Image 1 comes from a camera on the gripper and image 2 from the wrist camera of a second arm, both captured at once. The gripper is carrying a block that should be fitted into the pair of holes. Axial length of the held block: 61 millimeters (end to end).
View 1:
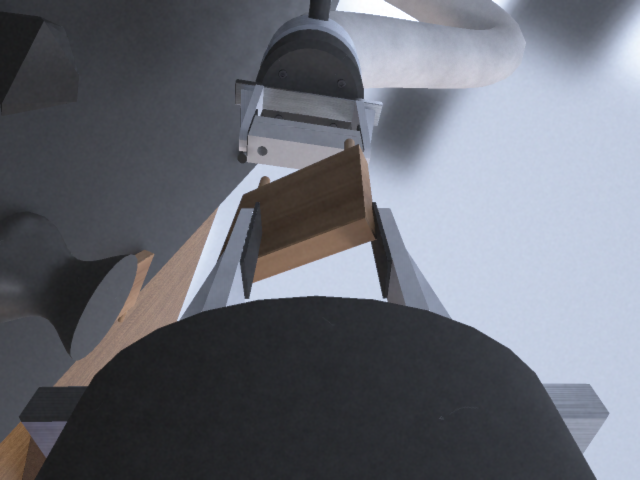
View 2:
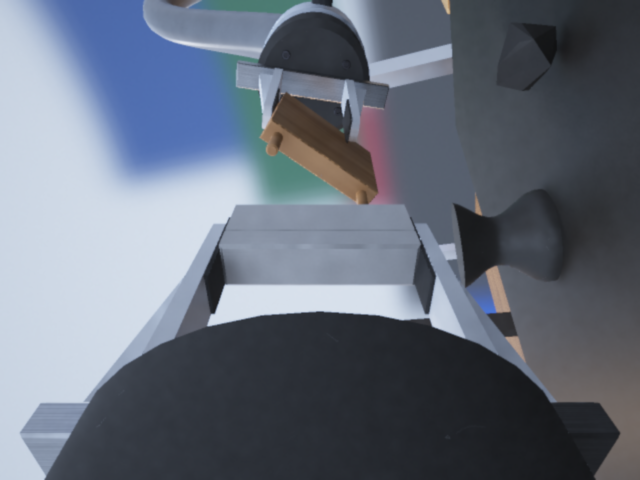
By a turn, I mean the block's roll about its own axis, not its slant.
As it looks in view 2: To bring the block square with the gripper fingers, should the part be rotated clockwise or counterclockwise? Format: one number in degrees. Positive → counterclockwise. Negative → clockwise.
27
